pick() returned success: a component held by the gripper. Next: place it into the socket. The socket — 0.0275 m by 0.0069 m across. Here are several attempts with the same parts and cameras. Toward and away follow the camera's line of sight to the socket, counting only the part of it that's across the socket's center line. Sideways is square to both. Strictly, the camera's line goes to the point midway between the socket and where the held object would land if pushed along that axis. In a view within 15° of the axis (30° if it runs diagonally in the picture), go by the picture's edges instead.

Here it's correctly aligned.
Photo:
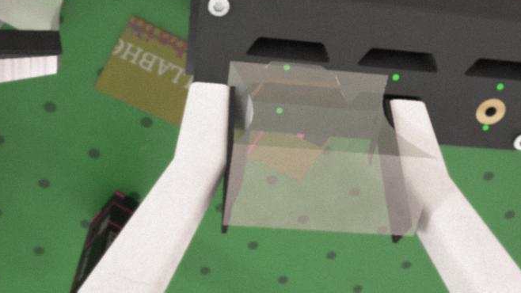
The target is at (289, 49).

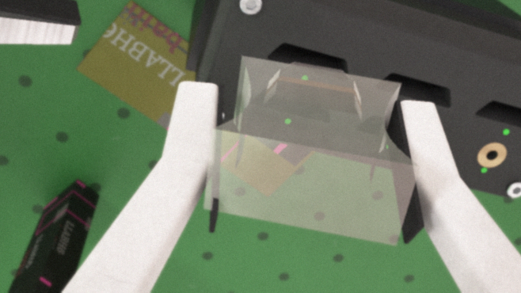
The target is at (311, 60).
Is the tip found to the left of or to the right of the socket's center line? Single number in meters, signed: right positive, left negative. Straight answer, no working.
0.0002
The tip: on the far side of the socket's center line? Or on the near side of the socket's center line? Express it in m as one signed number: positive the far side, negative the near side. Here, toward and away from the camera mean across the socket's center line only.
-0.0003
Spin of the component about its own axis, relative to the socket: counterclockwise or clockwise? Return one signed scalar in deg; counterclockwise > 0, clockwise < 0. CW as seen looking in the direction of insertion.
10.6
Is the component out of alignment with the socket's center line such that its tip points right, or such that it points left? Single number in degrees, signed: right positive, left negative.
10.3
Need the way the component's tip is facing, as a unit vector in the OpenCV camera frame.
[0.13, -0.41, 0.90]

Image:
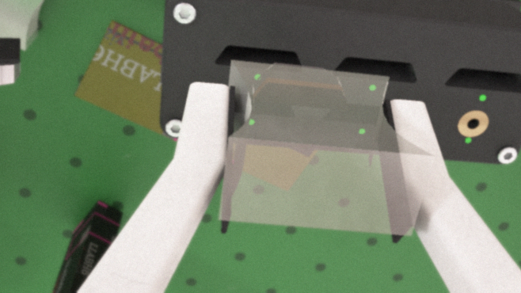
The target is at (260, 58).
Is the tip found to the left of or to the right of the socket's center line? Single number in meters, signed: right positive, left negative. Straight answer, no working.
0.0103
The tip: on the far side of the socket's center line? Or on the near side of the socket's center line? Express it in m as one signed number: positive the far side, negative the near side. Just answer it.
0.0035
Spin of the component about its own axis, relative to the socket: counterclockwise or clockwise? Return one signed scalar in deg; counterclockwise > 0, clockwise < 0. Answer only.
0.0
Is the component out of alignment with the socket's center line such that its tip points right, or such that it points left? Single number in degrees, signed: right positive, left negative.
1.0
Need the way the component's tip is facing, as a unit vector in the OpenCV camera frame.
[-0.03, -0.41, 0.91]

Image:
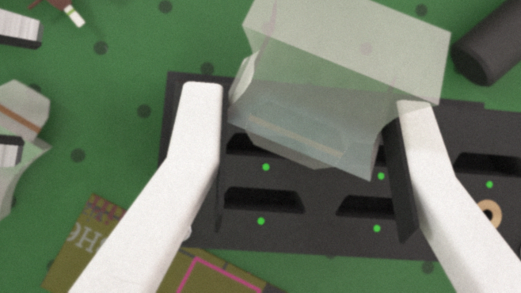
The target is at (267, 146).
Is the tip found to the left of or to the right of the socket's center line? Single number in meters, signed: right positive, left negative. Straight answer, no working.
0.0038
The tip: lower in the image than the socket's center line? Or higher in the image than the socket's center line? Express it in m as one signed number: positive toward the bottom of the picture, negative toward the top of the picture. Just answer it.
0.0004
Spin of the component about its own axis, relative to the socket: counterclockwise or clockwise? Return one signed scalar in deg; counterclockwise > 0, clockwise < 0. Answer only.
-19.7
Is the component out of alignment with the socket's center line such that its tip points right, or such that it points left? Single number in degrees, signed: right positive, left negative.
-4.1
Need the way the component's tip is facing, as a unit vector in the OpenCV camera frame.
[-0.19, 0.56, 0.80]

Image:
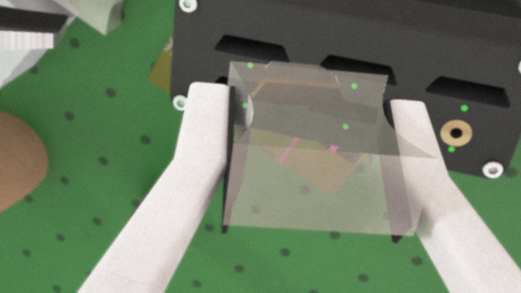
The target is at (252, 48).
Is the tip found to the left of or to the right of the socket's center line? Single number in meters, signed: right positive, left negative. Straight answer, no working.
0.0153
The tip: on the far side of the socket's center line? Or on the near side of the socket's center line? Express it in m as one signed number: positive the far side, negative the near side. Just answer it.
-0.0121
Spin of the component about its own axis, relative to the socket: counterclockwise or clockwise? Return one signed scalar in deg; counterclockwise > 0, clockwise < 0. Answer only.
-0.7
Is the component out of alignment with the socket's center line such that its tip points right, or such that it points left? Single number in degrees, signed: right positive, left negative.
-15.4
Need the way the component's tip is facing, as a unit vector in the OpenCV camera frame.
[-0.06, -0.44, 0.90]

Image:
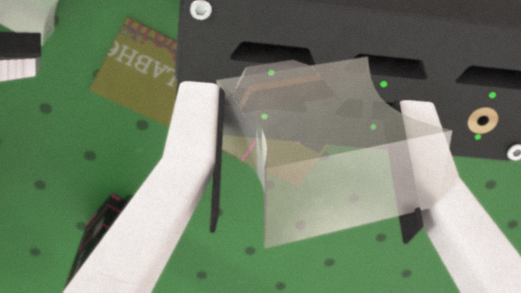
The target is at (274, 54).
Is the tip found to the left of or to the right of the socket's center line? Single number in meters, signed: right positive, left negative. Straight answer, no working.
-0.0018
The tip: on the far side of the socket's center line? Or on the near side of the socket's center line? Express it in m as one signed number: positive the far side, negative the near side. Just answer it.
-0.0005
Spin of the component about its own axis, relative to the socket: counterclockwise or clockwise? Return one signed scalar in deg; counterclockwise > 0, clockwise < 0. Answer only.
8.0
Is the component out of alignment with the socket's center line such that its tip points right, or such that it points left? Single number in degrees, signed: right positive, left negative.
-15.6
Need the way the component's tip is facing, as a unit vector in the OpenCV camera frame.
[-0.31, -0.43, 0.85]

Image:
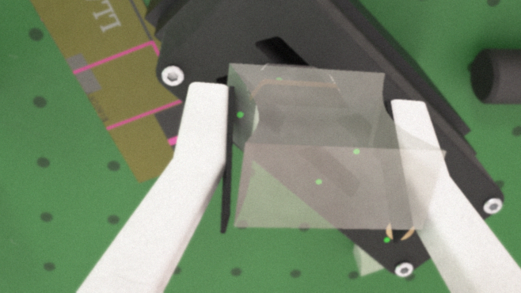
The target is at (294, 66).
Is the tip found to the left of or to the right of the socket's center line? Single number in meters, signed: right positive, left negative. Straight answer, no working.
-0.0017
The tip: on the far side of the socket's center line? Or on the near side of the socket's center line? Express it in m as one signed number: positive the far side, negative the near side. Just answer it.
0.0009
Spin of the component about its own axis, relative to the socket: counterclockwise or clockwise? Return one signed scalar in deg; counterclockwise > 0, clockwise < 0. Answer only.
38.7
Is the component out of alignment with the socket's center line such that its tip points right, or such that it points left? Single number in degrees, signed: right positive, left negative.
-3.0
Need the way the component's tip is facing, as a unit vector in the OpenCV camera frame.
[-0.13, -0.41, 0.90]

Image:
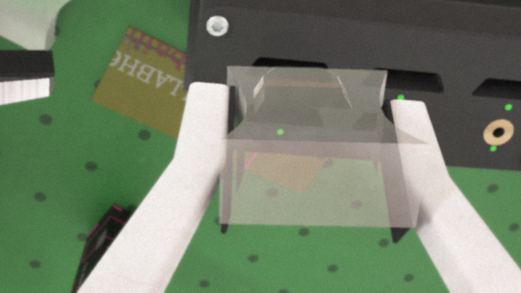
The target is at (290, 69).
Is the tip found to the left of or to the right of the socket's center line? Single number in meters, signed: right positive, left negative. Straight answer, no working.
0.0019
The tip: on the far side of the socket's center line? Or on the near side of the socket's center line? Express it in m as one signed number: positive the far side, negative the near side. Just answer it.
-0.0013
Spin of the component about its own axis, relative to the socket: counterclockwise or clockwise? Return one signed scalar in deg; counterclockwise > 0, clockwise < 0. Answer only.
5.1
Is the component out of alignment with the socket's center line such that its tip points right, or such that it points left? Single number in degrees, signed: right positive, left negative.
1.7
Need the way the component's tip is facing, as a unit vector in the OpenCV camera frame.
[-0.01, -0.38, 0.92]
